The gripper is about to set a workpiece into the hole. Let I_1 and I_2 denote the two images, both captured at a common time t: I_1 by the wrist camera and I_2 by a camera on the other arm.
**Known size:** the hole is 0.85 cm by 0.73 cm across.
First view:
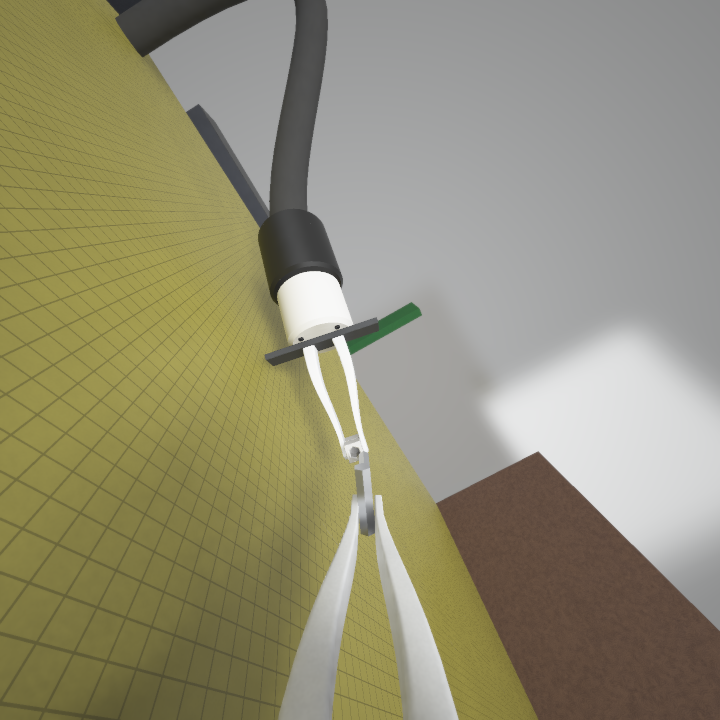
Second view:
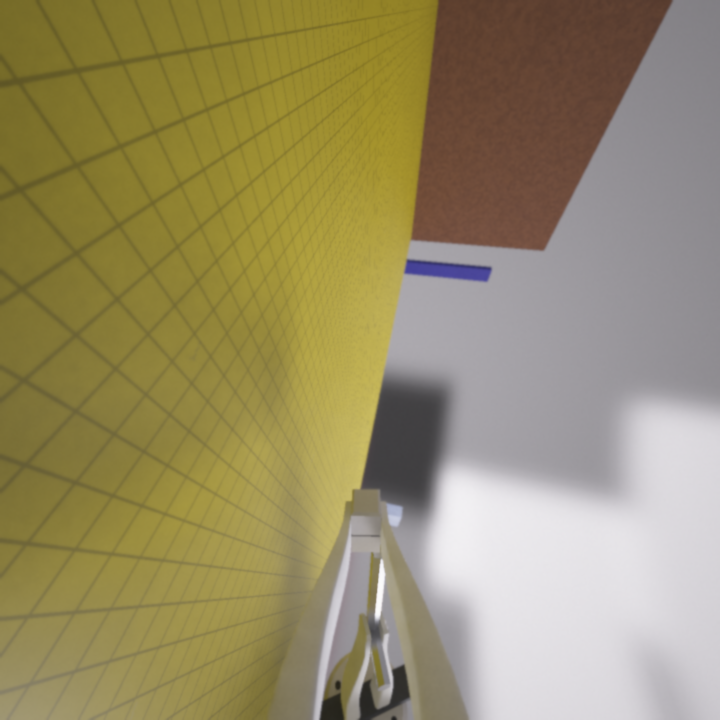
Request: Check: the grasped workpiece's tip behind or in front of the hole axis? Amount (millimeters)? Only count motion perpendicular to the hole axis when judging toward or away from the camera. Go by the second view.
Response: Behind, 1.6 mm
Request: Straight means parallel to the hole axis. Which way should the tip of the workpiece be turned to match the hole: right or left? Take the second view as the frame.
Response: Left
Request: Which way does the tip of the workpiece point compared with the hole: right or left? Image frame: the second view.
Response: Right
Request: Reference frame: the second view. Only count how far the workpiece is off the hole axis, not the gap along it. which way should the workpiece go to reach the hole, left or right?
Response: left
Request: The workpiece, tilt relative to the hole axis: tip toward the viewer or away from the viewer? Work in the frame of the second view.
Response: Toward
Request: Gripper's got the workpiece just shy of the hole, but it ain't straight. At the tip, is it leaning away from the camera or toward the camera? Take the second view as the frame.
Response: Toward
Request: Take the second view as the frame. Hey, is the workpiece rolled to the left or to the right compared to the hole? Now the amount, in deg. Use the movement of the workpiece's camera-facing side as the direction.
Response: Right, 13°
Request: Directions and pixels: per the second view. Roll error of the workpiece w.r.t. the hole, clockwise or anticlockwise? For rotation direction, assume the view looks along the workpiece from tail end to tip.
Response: Clockwise
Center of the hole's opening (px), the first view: [354, 452]
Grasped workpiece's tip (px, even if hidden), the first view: [363, 455]
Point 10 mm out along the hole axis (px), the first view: [354, 456]
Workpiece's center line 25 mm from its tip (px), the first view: [364, 471]
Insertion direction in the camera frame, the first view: [-0.01, 0.01, 1.00]
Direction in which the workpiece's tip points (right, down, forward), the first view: [-0.01, -0.07, 1.00]
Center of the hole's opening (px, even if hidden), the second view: [365, 537]
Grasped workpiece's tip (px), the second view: [378, 550]
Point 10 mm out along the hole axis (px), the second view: [365, 551]
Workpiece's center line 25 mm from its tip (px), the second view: [376, 579]
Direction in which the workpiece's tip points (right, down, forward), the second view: [0.03, -0.90, -0.44]
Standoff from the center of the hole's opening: 11.1 mm
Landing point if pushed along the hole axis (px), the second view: [379, 535]
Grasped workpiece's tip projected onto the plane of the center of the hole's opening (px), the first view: [363, 451]
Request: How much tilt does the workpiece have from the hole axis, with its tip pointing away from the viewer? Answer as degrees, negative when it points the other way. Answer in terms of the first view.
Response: -4
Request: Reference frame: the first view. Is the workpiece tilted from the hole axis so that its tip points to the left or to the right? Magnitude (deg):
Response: 0°
